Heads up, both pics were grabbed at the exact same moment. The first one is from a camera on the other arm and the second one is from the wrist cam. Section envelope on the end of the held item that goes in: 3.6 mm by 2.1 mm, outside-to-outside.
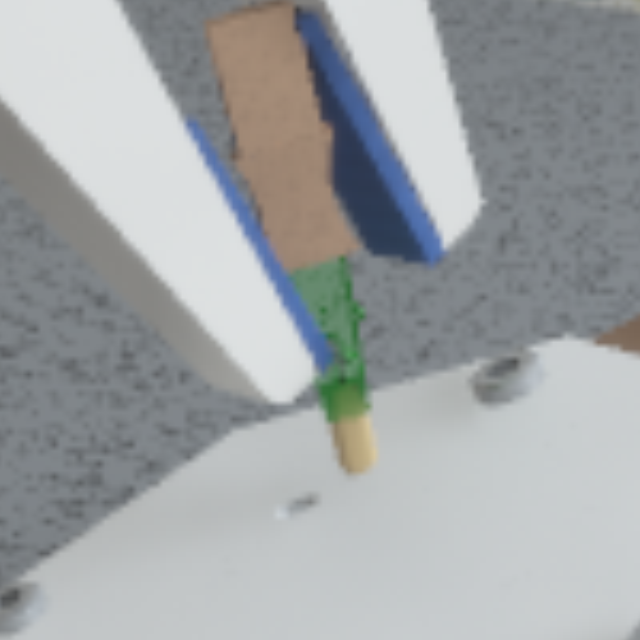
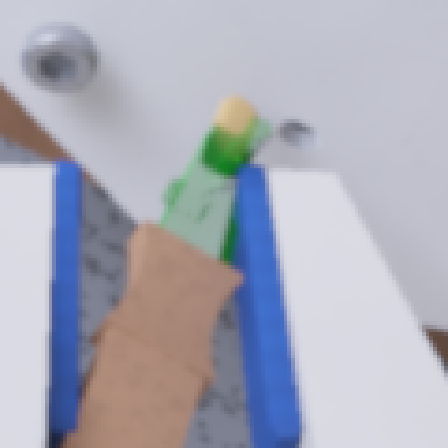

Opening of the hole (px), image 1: (297, 506)
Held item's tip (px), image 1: (360, 469)
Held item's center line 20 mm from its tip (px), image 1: (308, 261)
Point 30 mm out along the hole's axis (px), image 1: (157, 215)
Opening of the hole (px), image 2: (299, 135)
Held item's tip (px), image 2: (241, 104)
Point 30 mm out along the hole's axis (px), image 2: (289, 417)
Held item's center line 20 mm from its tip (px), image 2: (187, 258)
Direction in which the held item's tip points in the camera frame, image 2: [0.30, -0.54, 0.79]
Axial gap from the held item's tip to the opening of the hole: 1.1 mm
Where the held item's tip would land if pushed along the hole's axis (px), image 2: (242, 96)
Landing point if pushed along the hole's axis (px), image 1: (365, 479)

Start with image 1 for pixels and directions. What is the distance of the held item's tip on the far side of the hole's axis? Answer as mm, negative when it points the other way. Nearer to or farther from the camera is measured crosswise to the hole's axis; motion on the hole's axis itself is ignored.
-1.0

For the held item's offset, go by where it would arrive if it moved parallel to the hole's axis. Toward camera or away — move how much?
1.0 mm away from the camera.

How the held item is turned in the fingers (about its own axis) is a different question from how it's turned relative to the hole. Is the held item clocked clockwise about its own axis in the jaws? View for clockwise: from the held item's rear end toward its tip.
Yes

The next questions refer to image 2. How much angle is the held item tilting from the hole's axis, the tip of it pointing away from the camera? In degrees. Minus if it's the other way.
+5

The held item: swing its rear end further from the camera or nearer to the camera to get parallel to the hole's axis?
Further

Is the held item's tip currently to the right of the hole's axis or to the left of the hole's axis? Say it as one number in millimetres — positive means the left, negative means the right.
+5.1

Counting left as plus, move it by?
-5.1 mm

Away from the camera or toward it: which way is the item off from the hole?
toward
